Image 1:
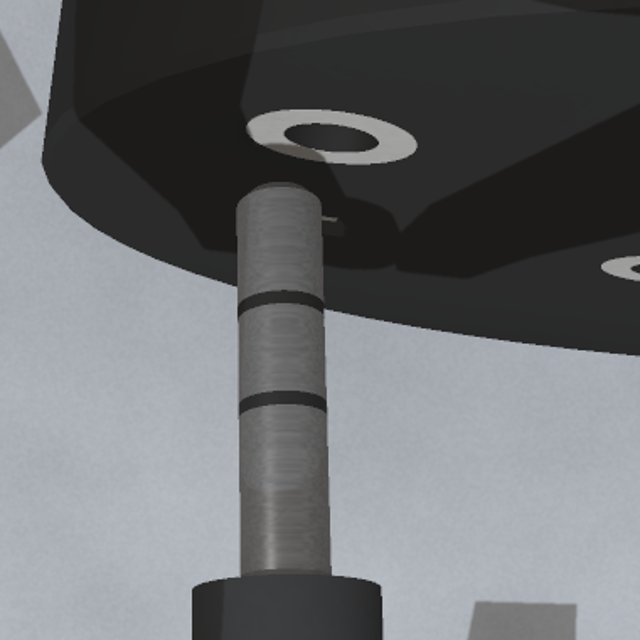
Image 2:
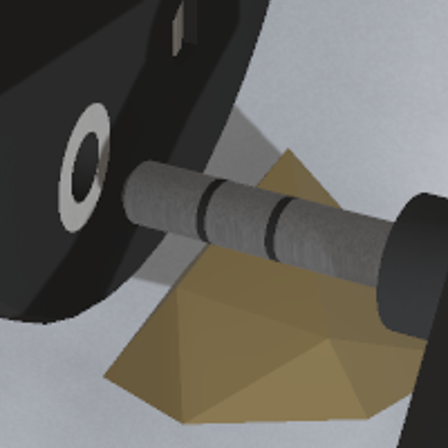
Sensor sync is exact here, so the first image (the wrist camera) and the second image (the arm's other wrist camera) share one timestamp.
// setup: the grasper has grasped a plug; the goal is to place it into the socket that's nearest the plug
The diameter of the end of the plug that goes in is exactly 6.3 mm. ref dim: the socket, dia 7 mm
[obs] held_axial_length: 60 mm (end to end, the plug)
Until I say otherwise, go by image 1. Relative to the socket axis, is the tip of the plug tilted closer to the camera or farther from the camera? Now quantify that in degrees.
farther, 15°

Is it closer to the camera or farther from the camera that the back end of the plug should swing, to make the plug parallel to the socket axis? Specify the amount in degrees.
farther, 15°

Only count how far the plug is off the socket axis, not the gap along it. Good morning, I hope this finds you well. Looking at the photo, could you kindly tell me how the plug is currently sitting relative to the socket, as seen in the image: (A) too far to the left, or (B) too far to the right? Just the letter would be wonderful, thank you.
A

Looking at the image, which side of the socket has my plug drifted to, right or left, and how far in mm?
Left, 3 mm

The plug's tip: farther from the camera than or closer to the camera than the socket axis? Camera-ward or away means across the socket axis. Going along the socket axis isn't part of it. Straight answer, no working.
farther

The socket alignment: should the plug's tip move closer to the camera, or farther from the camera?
closer

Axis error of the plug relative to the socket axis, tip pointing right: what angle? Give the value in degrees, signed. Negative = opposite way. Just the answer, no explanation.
-8
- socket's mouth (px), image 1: [331, 138]
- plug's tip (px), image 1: [278, 196]
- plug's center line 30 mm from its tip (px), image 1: [286, 589]
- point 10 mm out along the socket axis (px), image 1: [312, 274]
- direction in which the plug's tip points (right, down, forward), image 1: [0.00, -0.97, 0.23]
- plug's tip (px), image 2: [136, 190]
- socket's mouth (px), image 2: [85, 167]
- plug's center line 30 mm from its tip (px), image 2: [410, 261]
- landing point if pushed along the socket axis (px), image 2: [95, 181]
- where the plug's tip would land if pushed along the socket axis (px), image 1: [286, 141]

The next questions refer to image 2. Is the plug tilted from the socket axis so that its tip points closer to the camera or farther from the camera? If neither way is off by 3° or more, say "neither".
farther

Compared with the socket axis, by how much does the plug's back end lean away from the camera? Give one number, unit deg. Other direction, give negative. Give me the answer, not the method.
-17
